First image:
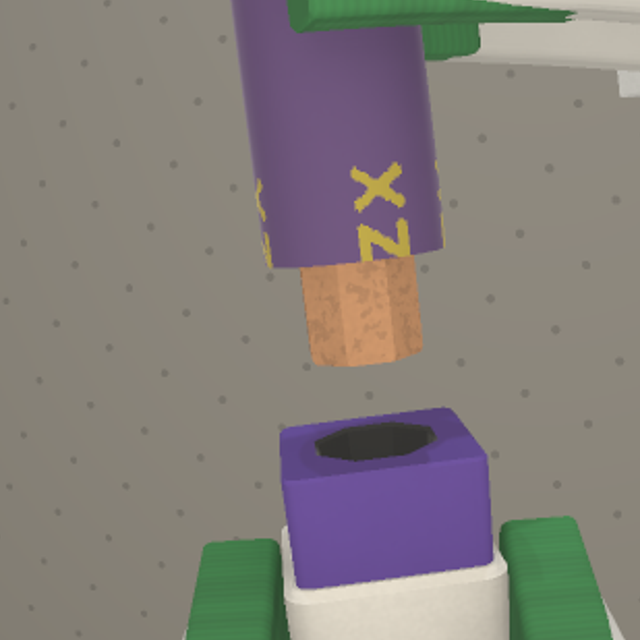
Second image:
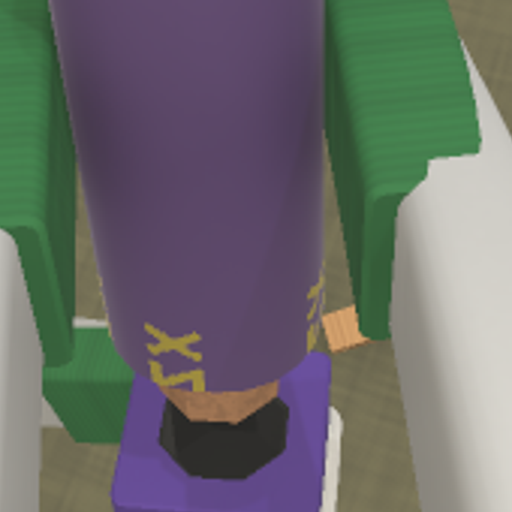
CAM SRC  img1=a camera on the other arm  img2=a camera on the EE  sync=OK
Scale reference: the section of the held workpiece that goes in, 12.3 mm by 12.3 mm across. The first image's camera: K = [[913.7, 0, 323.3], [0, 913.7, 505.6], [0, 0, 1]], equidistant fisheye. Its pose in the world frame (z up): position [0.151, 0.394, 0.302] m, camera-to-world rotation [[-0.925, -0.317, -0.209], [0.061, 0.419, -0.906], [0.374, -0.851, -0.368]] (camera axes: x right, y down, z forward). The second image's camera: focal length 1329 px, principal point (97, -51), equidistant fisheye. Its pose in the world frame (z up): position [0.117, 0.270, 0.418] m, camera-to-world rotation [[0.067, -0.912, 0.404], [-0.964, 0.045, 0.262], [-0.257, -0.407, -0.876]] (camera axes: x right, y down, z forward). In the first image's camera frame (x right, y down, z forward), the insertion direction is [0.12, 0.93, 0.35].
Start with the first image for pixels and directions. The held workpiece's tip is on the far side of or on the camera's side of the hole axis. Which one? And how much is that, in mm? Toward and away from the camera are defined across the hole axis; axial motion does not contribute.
0.1 mm to the far side
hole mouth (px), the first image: (375, 440)
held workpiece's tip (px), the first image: (366, 354)
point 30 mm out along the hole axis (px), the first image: (345, 179)
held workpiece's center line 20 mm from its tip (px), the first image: (345, 177)
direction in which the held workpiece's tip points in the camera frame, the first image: [0.12, 0.93, 0.35]
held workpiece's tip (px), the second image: (220, 374)
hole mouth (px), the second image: (224, 425)
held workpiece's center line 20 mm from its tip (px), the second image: (210, 253)
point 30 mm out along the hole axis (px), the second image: (209, 254)
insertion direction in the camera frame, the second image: [0.11, 0.80, 0.59]
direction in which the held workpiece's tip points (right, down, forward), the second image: [0.12, 0.80, 0.59]
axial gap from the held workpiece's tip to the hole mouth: 10.2 mm
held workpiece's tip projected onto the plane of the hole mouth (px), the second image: (225, 426)
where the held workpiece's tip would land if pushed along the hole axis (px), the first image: (375, 439)
